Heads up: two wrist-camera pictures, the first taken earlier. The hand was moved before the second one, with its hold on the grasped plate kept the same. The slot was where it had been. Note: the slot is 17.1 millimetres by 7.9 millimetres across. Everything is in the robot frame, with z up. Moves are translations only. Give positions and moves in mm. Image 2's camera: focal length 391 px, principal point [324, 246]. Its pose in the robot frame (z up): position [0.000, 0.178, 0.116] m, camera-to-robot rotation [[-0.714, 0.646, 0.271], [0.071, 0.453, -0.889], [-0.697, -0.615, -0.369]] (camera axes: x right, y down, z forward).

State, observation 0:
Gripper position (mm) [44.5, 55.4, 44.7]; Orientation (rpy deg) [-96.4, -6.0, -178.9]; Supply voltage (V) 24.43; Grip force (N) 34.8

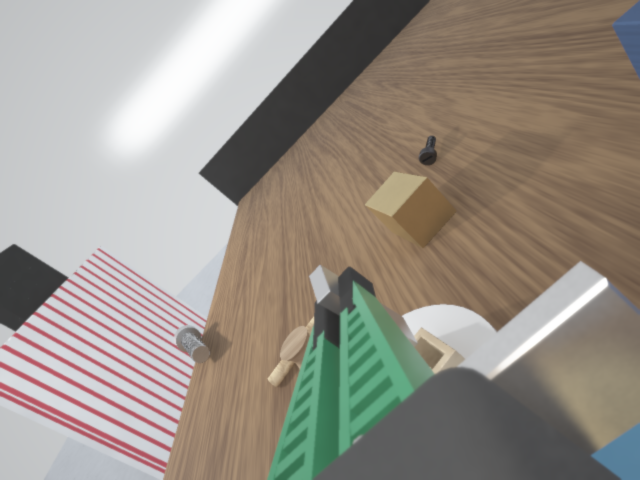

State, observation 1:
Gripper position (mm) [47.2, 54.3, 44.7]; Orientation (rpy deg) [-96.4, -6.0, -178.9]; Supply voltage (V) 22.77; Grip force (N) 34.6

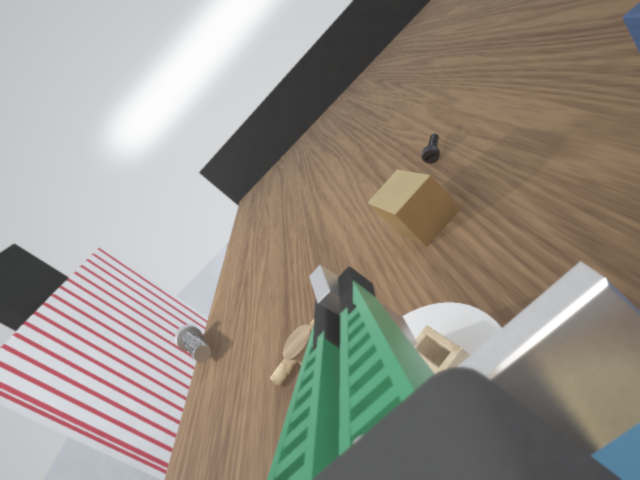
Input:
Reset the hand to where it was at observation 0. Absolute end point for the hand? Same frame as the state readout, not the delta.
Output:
[44.5, 55.4, 44.7]

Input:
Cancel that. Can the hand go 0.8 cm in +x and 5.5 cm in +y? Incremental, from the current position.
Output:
[8.0, 55.0, 0.0]
